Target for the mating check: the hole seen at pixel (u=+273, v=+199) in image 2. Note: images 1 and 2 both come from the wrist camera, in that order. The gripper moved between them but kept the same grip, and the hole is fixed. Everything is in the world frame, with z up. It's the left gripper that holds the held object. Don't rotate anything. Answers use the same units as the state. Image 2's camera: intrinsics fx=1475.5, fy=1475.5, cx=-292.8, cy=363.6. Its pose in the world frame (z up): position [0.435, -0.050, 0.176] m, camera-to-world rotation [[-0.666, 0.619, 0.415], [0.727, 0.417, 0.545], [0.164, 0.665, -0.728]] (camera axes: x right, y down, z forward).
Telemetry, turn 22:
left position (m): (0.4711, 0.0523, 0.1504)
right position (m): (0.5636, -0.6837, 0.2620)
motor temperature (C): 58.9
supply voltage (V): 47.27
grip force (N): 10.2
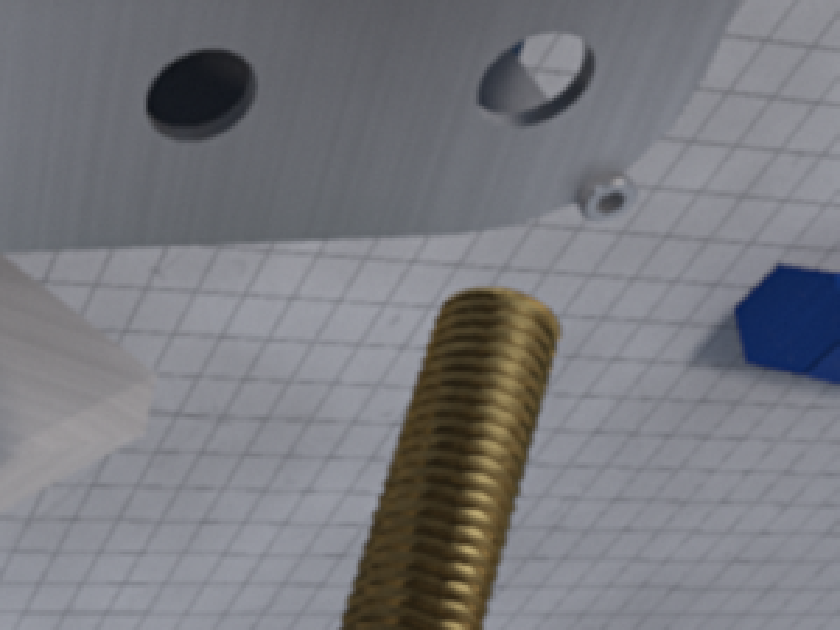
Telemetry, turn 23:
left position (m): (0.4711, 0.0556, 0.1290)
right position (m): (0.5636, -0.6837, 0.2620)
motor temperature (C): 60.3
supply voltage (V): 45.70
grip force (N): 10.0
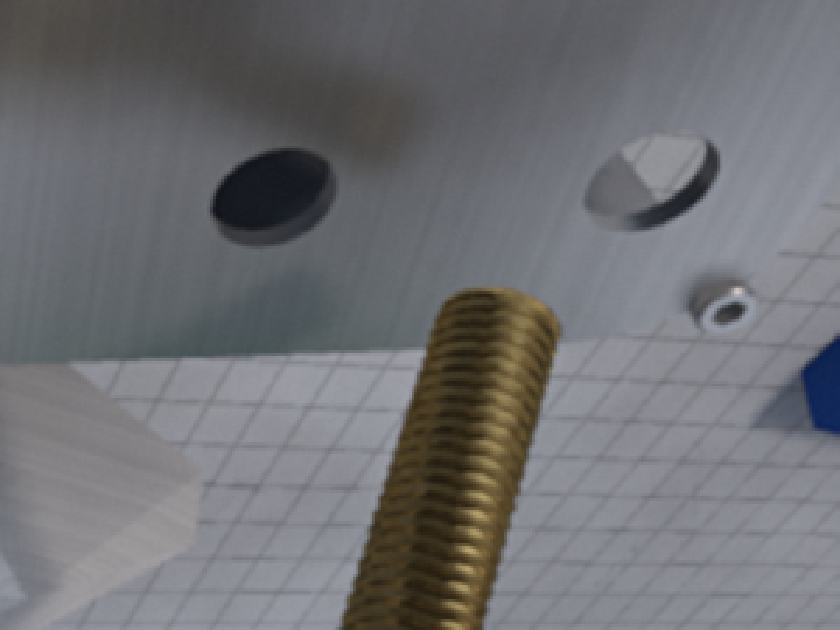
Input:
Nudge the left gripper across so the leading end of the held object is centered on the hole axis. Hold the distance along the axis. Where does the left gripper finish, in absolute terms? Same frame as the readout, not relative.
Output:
(0.4804, 0.0422, 0.1262)

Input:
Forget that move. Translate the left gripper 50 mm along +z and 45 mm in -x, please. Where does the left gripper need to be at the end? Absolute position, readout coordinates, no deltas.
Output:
(0.4261, 0.0556, 0.1790)

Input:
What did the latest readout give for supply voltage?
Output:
45.70 V
